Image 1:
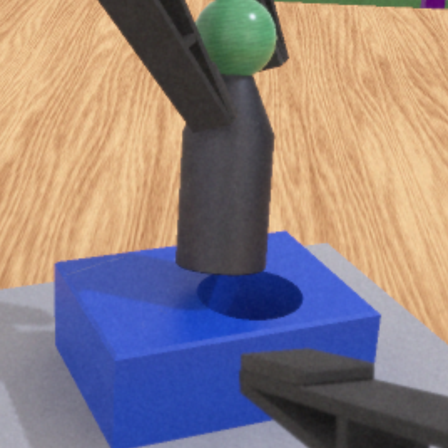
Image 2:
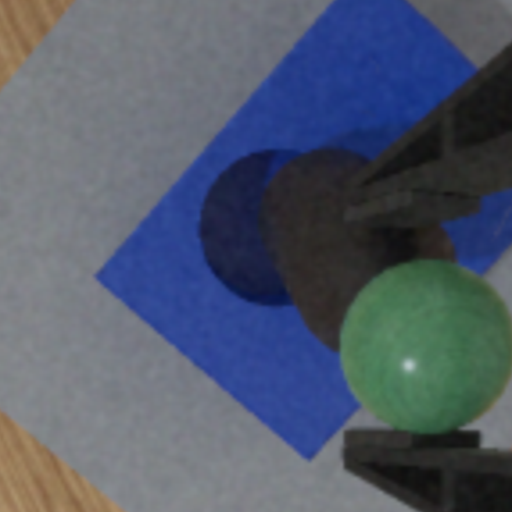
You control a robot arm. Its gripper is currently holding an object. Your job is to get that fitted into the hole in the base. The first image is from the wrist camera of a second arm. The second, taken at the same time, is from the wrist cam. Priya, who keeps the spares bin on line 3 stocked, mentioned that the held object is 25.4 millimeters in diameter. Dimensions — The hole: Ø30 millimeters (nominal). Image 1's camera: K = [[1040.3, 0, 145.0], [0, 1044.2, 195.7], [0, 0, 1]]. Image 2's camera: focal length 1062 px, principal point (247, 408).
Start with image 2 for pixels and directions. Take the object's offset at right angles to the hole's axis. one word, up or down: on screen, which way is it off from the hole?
up
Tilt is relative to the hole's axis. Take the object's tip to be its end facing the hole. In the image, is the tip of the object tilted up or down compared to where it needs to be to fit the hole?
up
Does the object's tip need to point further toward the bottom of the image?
Yes
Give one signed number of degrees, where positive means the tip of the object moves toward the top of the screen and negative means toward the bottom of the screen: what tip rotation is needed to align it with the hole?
-14
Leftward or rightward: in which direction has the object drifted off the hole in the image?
Rightward
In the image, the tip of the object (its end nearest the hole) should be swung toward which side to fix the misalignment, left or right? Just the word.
right
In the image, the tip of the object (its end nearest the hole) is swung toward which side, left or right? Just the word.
left
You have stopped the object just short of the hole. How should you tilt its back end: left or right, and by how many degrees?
Left, 6°
